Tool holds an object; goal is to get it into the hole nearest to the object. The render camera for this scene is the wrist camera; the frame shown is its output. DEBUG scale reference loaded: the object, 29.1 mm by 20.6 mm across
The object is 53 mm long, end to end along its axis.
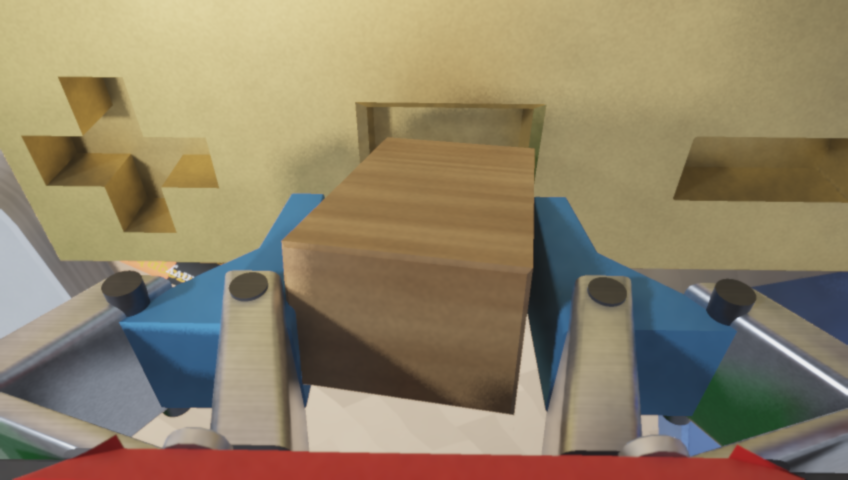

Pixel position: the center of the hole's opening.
(448, 166)

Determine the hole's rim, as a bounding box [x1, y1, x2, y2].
[365, 111, 535, 215]

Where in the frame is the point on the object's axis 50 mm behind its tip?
(405, 319)

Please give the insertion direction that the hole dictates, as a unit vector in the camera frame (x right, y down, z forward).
[0.01, -0.63, 0.77]

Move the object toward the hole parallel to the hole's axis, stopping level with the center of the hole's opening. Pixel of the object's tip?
(455, 167)

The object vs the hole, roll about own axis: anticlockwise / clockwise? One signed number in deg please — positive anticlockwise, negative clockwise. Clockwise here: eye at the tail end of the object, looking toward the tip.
0

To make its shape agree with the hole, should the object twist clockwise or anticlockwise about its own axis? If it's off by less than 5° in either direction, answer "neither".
neither

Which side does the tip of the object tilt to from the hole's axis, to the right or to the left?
Right

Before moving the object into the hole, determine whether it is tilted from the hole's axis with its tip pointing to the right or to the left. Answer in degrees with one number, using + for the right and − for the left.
8

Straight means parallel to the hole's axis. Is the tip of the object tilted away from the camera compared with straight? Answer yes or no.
yes
